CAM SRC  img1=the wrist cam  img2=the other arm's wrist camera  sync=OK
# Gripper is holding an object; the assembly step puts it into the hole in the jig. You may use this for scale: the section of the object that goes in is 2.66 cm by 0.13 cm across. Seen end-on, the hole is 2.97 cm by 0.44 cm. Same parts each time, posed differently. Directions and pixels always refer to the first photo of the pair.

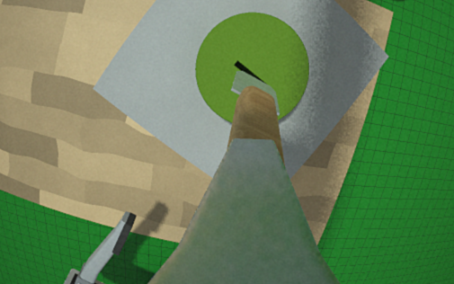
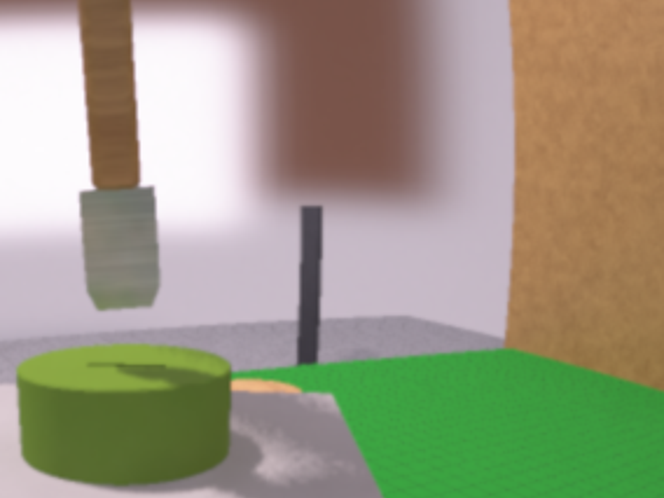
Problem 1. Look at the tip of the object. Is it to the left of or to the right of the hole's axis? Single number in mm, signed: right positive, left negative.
-0.3
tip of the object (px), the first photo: (256, 79)
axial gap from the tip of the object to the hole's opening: 21.3 mm

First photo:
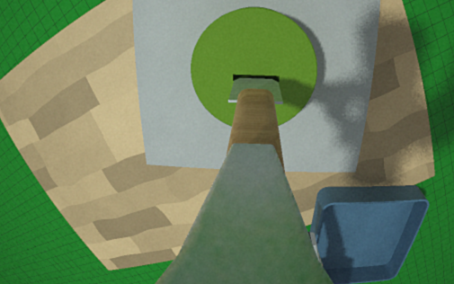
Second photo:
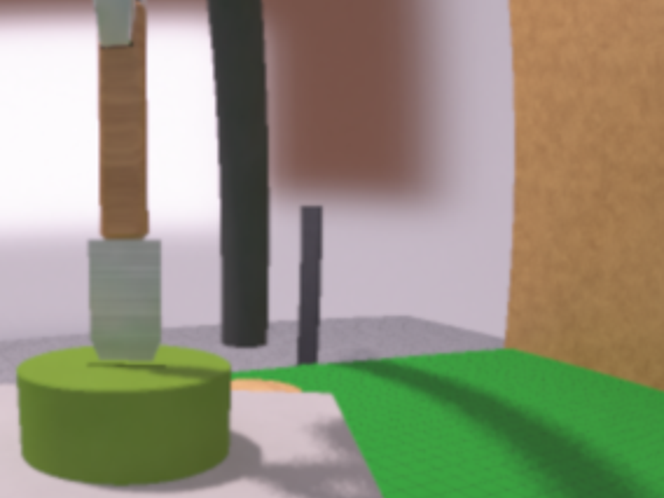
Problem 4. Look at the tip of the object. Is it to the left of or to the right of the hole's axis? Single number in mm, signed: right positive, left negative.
0.0
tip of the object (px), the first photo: (256, 79)
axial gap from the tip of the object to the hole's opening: 1.9 mm
